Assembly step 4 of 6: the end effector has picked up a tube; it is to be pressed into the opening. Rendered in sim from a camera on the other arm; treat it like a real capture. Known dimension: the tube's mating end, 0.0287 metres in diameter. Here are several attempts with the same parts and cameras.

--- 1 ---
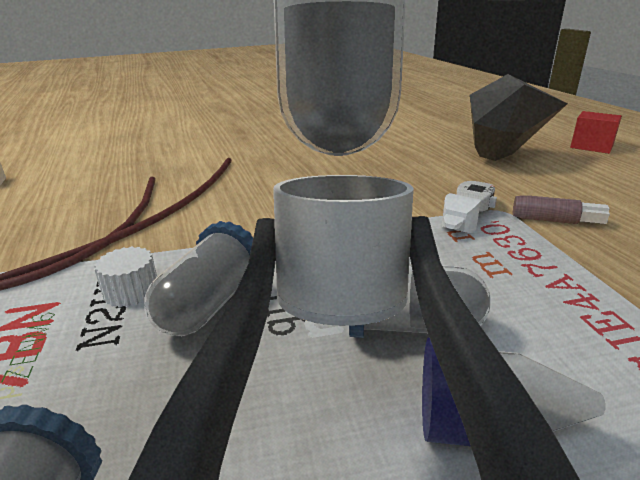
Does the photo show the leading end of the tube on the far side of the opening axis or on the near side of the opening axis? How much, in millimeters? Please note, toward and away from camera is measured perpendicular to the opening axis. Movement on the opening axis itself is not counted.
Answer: Far side, 1.7 mm
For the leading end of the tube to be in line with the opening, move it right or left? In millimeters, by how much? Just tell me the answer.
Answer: Right, 1.2 mm
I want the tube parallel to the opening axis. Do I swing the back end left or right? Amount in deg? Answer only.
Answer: 0 degrees
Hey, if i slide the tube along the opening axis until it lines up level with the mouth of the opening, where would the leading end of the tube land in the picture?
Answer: (338, 185)
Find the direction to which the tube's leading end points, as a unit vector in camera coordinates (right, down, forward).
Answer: [0.01, 0.94, 0.34]
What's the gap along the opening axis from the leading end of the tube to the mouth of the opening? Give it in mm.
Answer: 7.7 mm

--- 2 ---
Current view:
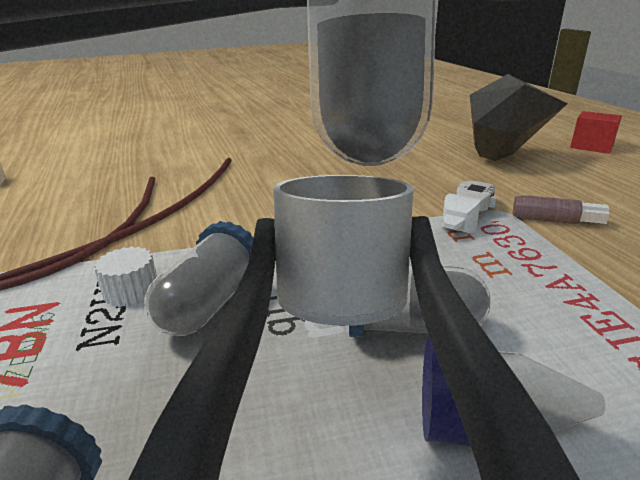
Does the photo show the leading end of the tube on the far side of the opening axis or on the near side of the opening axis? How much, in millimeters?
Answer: Far side, 2.6 mm
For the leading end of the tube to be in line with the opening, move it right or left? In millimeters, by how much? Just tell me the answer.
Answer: Left, 6.7 mm
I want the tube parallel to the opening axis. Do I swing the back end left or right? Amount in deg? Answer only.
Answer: Right, 2 degrees
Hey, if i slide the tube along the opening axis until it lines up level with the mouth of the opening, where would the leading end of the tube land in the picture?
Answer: (370, 184)
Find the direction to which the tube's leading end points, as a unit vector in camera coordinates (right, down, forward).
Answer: [0.03, 0.96, 0.27]
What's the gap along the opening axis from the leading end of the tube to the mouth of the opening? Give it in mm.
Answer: 5.0 mm

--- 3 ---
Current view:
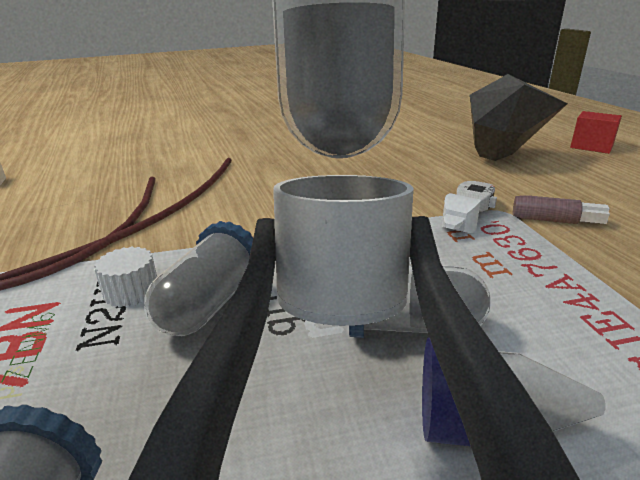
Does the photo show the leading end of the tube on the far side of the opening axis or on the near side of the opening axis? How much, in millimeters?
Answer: Far side, 0.8 mm
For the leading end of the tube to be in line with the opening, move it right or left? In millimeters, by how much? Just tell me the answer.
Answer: Right, 0.6 mm
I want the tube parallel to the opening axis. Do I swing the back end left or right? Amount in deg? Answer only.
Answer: Right, 1 degree
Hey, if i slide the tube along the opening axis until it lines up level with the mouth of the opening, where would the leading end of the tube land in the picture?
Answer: (340, 185)
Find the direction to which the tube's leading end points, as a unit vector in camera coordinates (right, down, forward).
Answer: [0.03, 0.94, 0.33]
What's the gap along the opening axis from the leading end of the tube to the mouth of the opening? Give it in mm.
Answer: 7.2 mm

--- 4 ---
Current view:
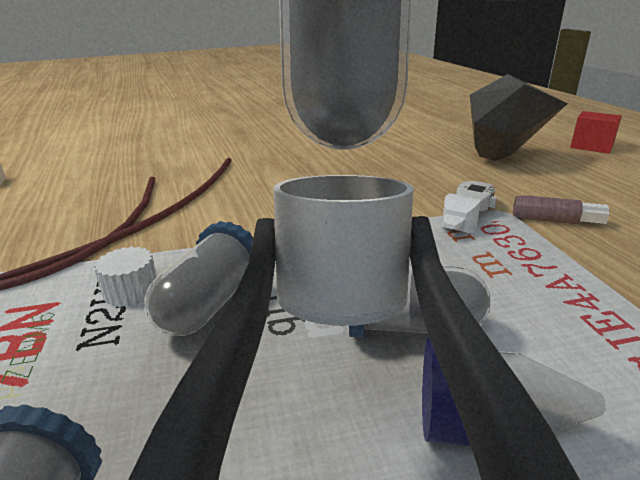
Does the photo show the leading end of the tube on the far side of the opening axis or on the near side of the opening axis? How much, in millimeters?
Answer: 0.0 mm
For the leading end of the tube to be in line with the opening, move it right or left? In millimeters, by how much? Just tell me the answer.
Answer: 0.0 mm
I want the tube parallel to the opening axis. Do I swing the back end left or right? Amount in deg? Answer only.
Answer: 0 degrees
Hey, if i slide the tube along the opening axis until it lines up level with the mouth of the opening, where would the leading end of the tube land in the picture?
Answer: (342, 186)
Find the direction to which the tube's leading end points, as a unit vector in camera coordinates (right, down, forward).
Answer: [0.00, 0.95, 0.30]
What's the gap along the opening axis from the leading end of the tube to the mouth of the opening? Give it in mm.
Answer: 9.2 mm

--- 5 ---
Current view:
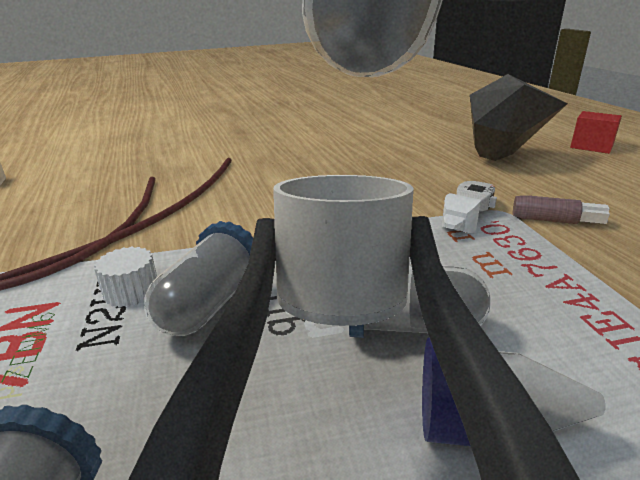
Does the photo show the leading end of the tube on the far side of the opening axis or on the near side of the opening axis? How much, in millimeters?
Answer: Far side, 0.9 mm
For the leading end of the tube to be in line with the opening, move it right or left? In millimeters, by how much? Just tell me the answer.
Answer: Left, 2.0 mm
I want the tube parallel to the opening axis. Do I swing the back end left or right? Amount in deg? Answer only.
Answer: Left, 13 degrees
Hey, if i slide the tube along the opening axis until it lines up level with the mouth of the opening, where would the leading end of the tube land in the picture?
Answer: (351, 185)
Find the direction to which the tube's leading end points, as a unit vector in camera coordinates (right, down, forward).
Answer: [-0.21, 0.80, 0.57]
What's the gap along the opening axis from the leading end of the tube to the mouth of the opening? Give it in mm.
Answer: 26.2 mm

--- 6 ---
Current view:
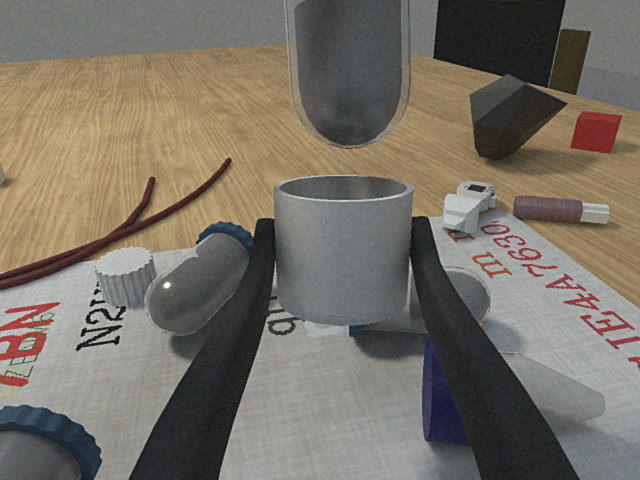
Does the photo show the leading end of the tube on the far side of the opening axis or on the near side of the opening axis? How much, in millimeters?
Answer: Far side, 3.2 mm
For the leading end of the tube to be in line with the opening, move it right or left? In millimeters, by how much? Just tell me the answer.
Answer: Left, 2.2 mm
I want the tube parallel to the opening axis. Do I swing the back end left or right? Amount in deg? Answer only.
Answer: Right, 3 degrees
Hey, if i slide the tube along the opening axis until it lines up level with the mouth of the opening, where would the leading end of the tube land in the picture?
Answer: (351, 184)
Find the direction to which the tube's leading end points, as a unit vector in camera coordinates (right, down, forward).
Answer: [0.05, 0.97, 0.23]
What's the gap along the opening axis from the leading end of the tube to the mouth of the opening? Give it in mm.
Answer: 8.8 mm
